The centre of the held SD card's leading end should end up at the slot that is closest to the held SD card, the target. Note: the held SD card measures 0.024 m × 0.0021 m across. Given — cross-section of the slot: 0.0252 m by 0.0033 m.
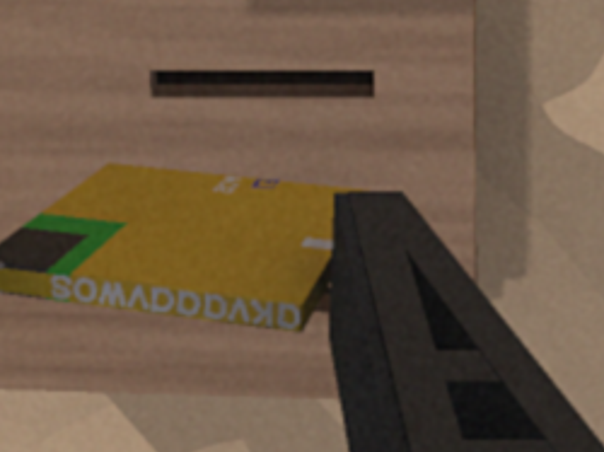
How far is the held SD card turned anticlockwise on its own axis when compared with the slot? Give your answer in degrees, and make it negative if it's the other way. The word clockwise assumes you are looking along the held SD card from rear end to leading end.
-3
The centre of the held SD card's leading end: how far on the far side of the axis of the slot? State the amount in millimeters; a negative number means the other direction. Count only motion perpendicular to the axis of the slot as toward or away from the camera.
-2.1
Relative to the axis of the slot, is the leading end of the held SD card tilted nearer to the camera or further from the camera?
Further
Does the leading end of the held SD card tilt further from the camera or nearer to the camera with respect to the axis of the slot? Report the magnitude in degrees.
6 degrees further
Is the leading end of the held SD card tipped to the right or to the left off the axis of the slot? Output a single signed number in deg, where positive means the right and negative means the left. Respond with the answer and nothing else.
10
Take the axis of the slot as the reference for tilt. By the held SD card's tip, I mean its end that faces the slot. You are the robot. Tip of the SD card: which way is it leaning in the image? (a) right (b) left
a
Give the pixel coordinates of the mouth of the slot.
(261, 83)
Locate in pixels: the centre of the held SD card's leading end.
(236, 186)
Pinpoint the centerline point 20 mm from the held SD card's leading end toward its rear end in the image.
(177, 248)
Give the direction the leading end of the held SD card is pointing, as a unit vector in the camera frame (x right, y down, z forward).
[0.27, -0.04, 0.96]
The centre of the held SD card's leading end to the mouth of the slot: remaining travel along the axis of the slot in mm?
35.2 mm
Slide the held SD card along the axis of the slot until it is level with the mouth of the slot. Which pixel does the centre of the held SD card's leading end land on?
(260, 65)
